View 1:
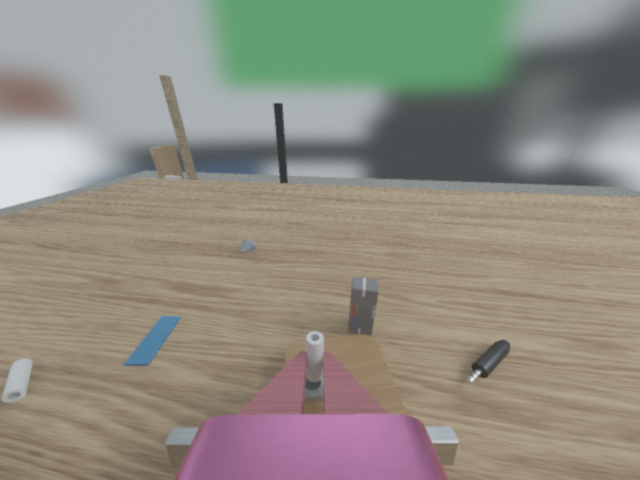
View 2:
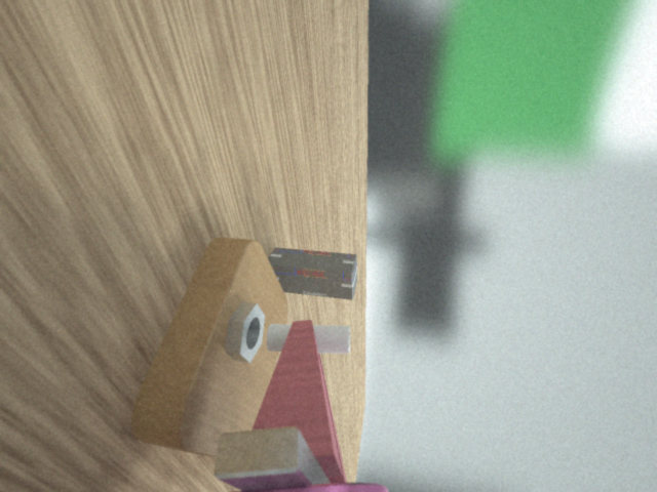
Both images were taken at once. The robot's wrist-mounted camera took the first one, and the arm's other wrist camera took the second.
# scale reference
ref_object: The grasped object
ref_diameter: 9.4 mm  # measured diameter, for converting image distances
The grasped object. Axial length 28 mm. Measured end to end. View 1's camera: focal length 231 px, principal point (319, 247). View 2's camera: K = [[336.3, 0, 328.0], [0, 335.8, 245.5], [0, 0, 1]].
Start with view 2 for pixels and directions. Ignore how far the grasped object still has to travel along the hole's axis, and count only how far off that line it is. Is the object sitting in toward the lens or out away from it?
out
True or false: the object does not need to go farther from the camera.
True
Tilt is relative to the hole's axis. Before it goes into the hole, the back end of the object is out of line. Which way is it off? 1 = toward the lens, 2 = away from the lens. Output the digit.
2
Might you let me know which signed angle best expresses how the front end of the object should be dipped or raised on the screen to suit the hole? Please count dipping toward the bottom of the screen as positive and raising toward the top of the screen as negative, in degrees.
-6.1°
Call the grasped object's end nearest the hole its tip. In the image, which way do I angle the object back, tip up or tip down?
Tip up
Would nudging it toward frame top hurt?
No
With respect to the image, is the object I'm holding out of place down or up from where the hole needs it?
down
